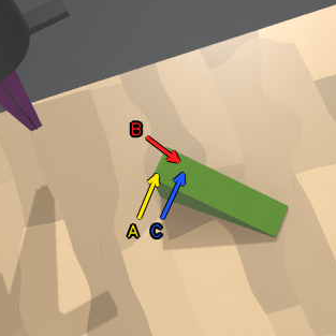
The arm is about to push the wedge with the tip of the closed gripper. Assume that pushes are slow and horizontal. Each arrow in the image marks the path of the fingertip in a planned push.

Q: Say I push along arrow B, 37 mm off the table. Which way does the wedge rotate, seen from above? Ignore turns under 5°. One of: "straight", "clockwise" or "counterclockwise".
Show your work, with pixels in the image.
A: The push goes from (147, 138) to (177, 160).
In the image, it goes mostly right.
The center of mass is at (205, 190). Projected to the push's height, it's at (202, 179).
The push's line passes through the center of mass.
Pushing right, through the center of mass, slides it with almost no turn.
Answer: straight
